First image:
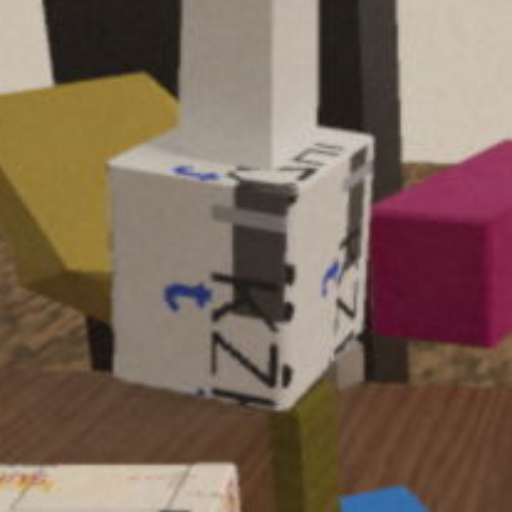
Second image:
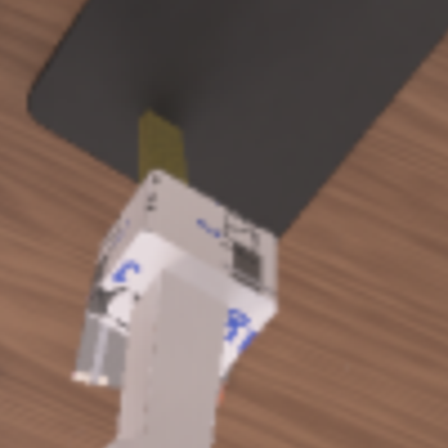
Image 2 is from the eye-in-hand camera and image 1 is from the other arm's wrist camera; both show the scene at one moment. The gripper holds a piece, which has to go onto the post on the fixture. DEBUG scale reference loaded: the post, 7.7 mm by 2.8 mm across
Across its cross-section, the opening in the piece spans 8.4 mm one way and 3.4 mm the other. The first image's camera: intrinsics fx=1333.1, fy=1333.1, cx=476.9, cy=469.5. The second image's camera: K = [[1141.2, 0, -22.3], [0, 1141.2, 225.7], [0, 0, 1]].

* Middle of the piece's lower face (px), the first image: (245, 352)
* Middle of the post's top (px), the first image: (301, 392)
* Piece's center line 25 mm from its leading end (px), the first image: (251, 49)
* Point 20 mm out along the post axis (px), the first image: (285, 154)
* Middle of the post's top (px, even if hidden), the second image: (169, 257)
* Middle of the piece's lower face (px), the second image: (187, 241)
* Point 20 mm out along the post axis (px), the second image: (174, 324)
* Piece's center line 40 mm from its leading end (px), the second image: (166, 419)
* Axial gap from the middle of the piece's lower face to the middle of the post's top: 3.3 mm
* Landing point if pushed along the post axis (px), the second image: (186, 231)
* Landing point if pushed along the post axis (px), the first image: (248, 388)
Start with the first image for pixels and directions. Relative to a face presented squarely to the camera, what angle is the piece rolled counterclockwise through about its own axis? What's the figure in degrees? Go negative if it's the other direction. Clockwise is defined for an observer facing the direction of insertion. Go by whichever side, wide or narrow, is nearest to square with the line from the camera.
-22.2
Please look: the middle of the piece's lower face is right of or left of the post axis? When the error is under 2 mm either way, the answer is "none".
Left
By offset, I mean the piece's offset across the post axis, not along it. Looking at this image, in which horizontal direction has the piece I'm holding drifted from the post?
To the left.
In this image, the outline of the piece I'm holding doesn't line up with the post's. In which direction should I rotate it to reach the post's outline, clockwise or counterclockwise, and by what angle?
Clockwise, 2.3°.
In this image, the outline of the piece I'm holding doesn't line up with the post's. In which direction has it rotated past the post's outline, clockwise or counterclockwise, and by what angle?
Counterclockwise, 2.3°.
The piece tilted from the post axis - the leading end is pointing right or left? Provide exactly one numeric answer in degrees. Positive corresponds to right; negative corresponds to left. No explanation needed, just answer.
-5.5
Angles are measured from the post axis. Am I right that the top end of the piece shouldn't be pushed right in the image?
Yes
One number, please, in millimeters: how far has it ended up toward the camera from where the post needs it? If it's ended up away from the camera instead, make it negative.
-1.7 mm
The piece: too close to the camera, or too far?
Too far
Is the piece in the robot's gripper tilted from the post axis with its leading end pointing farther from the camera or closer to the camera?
Farther
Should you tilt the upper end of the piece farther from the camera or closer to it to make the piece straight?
farther
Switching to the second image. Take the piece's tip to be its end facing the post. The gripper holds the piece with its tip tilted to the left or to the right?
The tip is tilted to the right.
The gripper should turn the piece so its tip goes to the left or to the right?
So the tip goes to the left.
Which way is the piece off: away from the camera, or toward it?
toward
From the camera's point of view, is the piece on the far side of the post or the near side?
The near side
